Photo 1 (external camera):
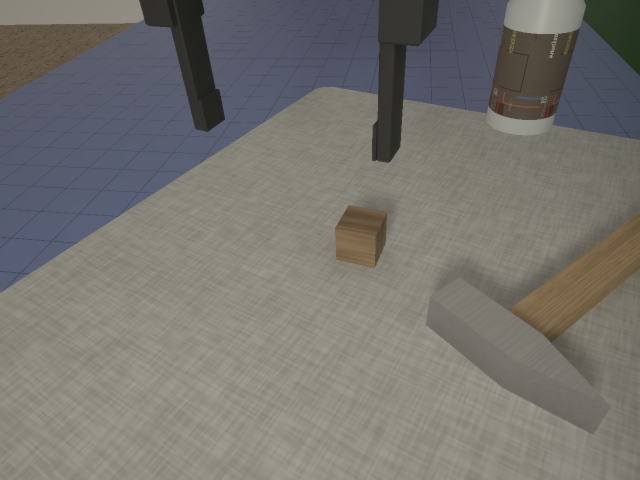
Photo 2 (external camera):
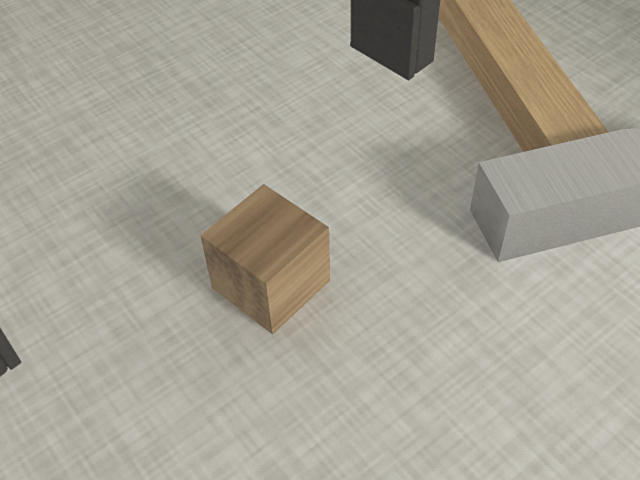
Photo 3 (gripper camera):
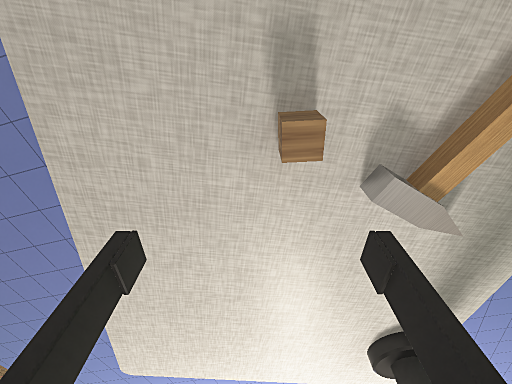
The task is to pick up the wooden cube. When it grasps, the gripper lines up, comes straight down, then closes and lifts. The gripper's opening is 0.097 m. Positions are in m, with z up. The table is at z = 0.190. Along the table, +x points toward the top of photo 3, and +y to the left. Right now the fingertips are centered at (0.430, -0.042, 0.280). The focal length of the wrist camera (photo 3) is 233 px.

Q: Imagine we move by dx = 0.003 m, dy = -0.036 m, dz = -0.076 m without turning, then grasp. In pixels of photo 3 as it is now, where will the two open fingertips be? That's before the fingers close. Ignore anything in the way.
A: (237, 166) and (372, 166)

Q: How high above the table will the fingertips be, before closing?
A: 0.014 m

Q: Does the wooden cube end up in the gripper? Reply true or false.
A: false
